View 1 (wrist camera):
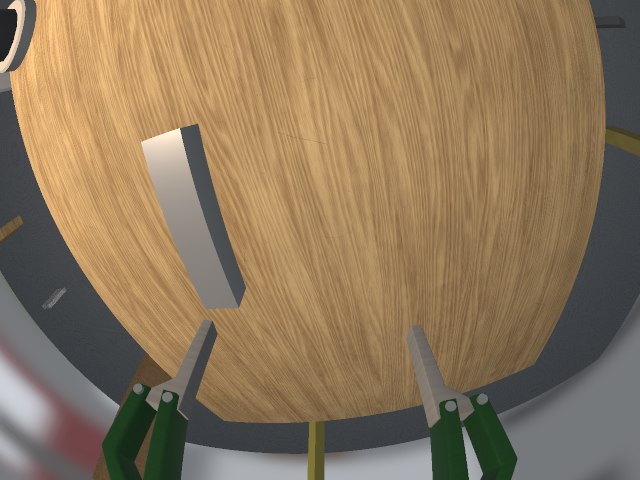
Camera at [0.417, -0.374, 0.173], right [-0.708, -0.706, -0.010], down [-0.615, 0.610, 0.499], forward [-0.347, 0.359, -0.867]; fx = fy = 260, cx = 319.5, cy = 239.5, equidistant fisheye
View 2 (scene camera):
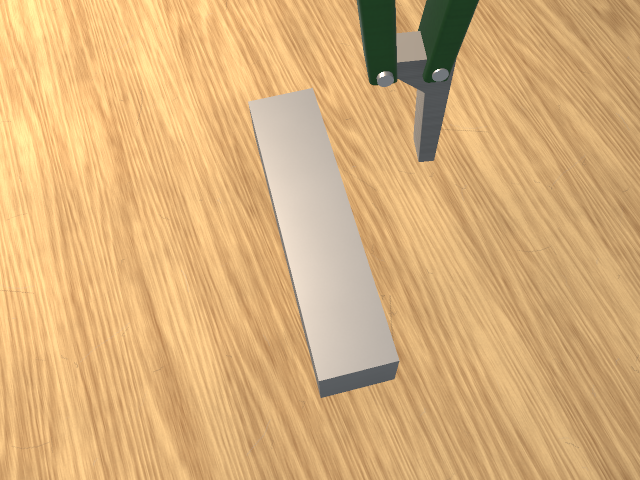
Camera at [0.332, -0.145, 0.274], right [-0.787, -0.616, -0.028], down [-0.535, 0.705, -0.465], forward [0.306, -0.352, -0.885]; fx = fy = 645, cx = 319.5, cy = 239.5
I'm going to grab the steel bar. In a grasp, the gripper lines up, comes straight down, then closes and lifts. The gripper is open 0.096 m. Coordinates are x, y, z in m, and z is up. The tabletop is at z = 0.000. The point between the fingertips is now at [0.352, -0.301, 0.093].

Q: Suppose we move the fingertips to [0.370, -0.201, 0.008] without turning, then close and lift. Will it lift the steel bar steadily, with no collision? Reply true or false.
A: false
